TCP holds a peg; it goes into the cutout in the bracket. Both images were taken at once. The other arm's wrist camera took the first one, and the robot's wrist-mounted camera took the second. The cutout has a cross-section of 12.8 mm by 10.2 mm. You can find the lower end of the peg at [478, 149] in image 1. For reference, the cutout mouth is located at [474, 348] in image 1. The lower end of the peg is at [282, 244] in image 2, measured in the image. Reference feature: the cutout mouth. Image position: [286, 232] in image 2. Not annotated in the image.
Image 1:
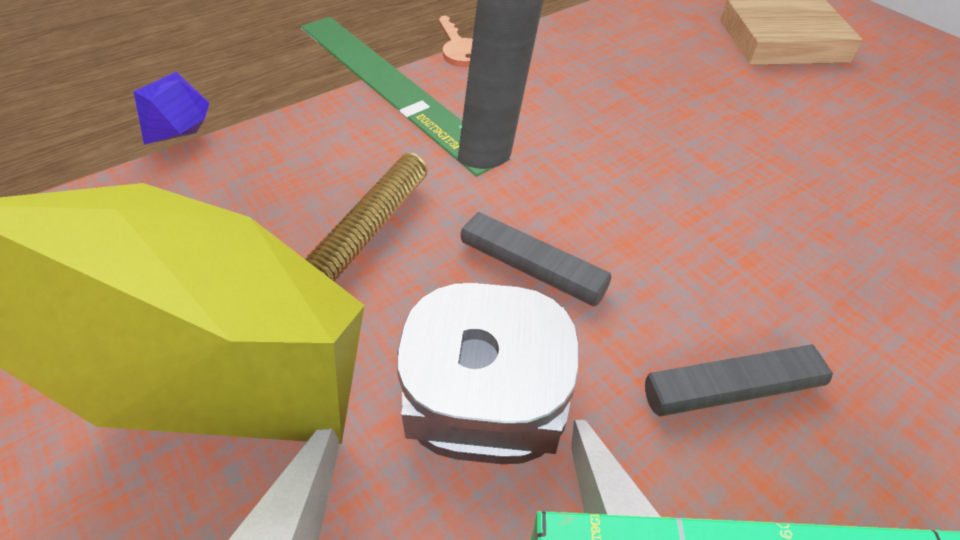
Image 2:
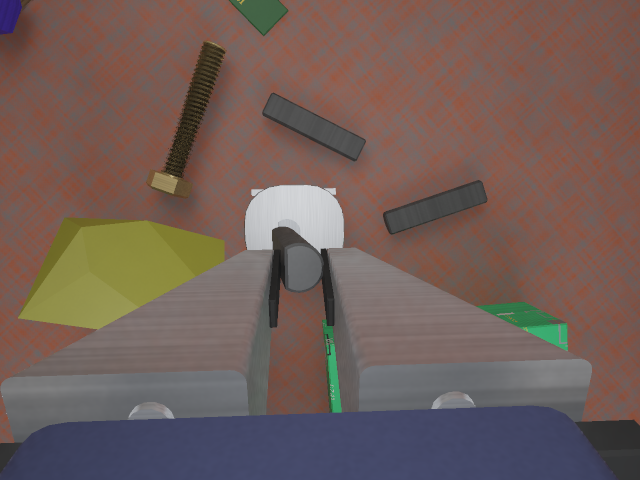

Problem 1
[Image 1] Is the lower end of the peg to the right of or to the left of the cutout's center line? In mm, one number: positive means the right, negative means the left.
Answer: 0.1

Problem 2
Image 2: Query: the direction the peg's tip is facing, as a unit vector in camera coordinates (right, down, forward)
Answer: [-0.15, -0.10, 0.98]

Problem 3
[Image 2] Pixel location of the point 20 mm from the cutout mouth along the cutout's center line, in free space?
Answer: [285, 236]

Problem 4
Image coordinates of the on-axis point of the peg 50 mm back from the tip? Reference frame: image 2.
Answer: [298, 267]

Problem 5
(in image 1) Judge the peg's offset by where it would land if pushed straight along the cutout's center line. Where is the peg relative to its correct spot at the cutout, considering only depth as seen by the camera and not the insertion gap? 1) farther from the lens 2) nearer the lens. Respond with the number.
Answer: 1

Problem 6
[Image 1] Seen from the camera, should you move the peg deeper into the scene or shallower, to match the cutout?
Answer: Shallower

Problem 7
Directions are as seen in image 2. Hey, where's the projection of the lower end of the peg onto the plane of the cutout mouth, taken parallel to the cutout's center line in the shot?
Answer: [286, 229]

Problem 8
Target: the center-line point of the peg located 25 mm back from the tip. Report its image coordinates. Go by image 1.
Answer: [498, 22]

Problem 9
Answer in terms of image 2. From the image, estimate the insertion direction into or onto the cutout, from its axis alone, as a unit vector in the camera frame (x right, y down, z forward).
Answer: [-0.04, -0.10, 0.99]

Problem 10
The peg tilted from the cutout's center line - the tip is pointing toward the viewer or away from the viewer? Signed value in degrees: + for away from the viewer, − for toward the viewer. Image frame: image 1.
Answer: 1

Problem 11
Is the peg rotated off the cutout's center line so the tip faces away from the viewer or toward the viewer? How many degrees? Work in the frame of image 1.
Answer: away, 1°

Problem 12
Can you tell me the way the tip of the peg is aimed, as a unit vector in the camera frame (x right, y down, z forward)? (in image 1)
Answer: [-0.13, 0.64, 0.76]

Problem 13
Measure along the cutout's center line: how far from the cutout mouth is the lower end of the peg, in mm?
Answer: 62.9 mm

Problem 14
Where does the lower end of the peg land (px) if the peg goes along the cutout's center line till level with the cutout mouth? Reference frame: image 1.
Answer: [475, 343]

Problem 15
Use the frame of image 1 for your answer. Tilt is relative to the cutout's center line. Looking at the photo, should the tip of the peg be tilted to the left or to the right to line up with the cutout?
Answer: To the right.

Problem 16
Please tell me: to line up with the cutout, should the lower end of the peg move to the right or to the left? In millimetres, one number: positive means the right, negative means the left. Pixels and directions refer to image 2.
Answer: 0.0
